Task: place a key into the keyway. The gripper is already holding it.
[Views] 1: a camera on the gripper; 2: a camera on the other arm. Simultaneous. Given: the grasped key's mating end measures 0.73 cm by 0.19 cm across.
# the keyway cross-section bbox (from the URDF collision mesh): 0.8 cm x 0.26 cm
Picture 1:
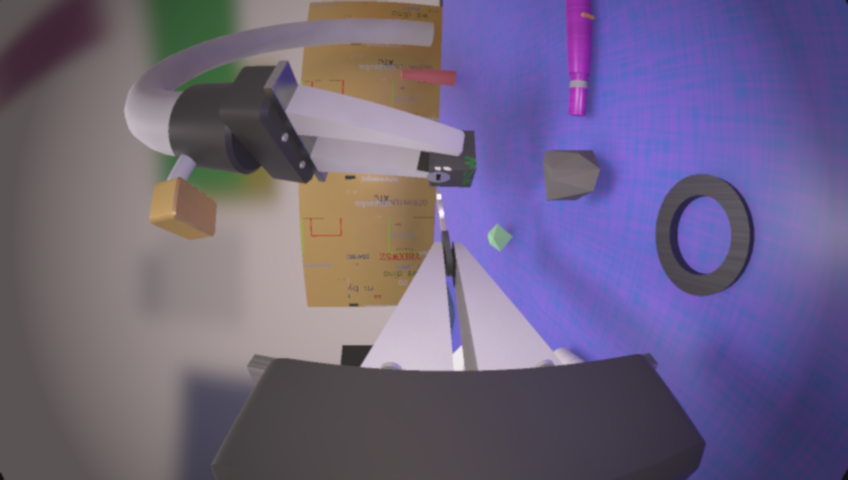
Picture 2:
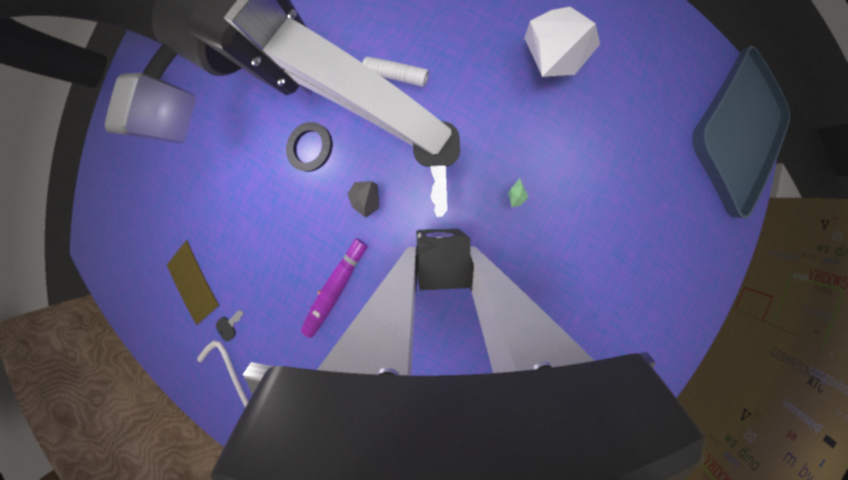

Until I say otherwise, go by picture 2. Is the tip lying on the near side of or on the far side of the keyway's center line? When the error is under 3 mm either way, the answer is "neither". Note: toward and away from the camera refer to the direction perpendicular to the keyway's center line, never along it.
neither

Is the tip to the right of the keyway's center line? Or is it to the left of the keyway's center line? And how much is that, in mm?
0 mm

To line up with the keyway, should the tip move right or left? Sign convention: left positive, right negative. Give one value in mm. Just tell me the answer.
0

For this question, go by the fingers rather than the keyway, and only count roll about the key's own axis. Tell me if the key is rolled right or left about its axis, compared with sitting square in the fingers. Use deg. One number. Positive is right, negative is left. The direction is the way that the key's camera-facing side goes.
0

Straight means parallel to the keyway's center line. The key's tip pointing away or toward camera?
toward
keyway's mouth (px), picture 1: x=438, y=177
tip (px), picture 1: x=438, y=191
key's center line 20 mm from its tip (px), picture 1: x=442, y=225
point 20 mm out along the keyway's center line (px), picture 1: x=438, y=210
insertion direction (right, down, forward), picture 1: [0.03, -0.97, 0.26]
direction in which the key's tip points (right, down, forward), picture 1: [-0.11, -0.96, 0.27]
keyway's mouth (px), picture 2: x=439, y=234
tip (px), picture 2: x=439, y=216
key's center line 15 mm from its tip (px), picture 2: x=438, y=185
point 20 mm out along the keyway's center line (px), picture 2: x=439, y=192
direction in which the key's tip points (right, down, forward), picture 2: [0.03, 1.00, 0.04]
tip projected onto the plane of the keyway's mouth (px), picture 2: x=439, y=234
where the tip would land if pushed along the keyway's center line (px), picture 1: x=438, y=177

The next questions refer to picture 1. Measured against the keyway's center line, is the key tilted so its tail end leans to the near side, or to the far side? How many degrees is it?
0 degrees

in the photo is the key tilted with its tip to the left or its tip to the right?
left

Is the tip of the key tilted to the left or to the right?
The tip is tilted to the left.
